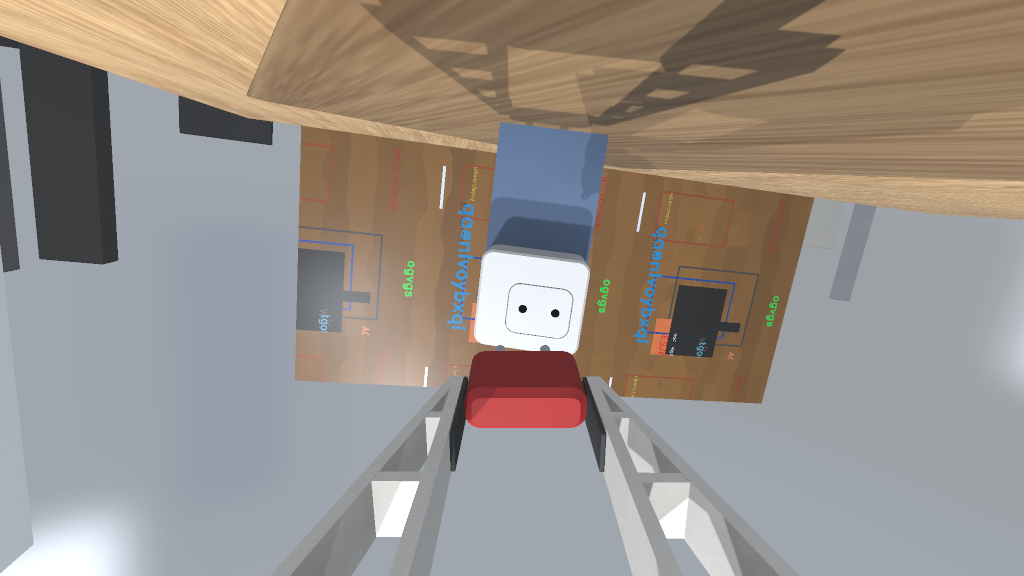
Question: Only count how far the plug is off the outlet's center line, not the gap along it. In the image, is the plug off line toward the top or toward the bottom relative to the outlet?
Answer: Toward the top
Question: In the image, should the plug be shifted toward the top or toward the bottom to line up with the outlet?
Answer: Toward the bottom
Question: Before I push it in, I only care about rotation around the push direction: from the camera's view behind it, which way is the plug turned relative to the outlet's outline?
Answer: Counterclockwise
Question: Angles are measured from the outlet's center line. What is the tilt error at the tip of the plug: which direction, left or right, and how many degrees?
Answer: Left, 3.8°
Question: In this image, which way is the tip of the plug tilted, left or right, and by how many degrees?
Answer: Left, 3.8 degrees
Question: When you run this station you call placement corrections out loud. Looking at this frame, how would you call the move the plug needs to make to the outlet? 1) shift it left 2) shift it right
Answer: 2
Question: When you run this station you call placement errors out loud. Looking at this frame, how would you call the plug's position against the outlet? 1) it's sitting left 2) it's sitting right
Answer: 1
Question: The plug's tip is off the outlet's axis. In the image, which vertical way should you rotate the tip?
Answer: Down
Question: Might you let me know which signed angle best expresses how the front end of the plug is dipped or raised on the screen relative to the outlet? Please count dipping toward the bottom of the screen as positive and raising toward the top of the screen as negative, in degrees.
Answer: -5.7°
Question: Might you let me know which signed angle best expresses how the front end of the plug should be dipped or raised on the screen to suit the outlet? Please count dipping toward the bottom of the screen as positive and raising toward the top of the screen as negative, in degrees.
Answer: +5.7°
